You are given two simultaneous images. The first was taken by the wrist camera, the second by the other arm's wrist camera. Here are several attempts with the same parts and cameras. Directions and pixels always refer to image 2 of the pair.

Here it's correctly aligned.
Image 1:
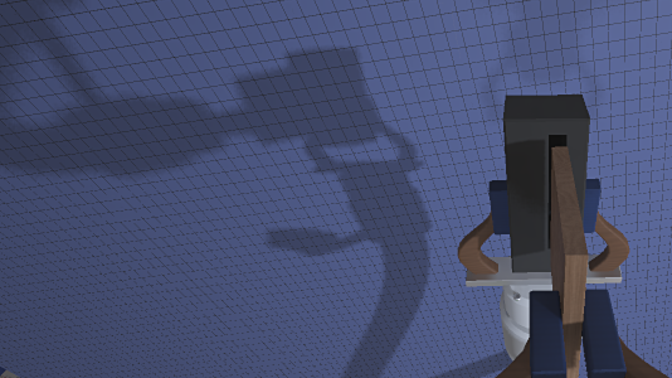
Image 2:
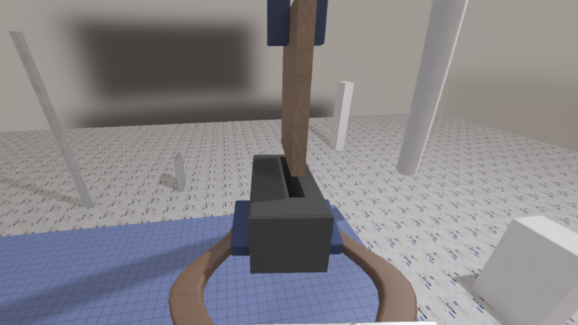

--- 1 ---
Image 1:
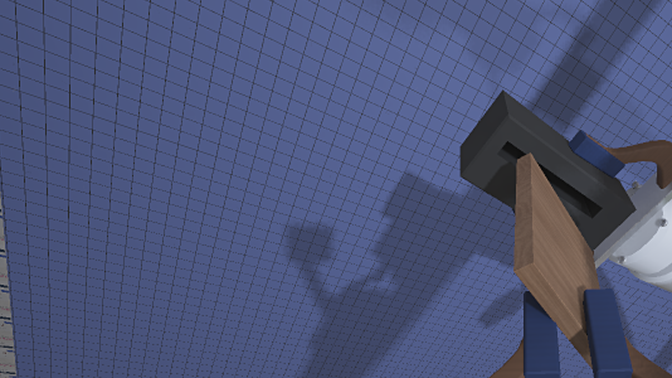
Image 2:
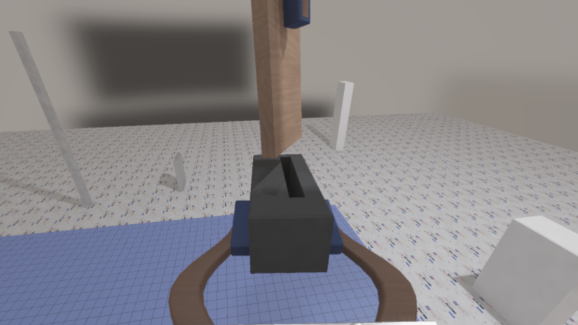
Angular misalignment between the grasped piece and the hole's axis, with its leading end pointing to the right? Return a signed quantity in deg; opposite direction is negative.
4.0

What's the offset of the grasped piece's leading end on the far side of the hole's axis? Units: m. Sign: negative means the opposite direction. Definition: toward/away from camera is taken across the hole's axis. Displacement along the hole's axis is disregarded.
-0.0018

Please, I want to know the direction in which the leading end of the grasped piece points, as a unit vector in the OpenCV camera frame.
[0.07, 0.95, 0.31]

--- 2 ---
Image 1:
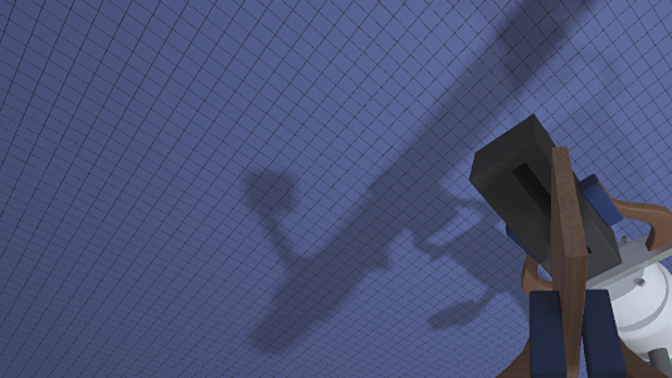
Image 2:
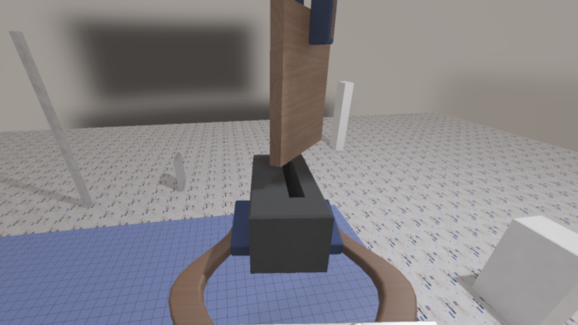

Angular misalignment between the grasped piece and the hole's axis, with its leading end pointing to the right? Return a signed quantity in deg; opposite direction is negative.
-0.1

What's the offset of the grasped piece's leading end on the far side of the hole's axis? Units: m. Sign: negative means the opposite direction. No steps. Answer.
0.0086

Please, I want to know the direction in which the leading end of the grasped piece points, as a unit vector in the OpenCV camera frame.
[0.01, 0.91, 0.42]

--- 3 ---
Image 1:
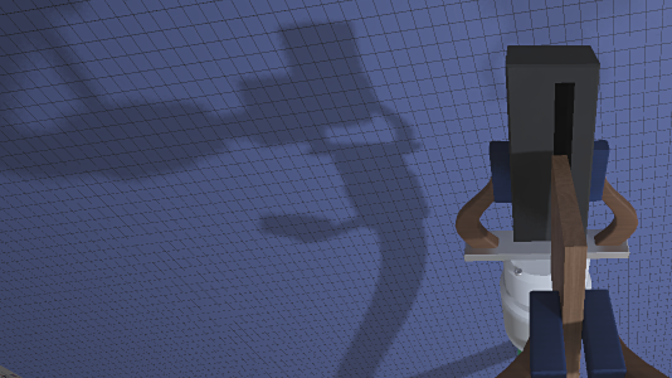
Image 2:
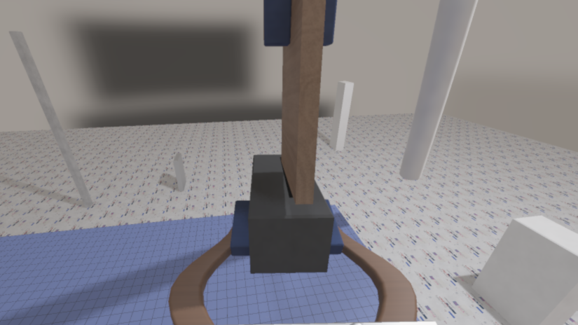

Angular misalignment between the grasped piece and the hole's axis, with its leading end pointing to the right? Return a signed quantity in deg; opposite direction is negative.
0.7

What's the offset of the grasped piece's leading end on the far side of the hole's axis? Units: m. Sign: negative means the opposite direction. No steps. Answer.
-0.0263

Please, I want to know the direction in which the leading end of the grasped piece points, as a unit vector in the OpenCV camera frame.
[0.01, 0.94, 0.33]
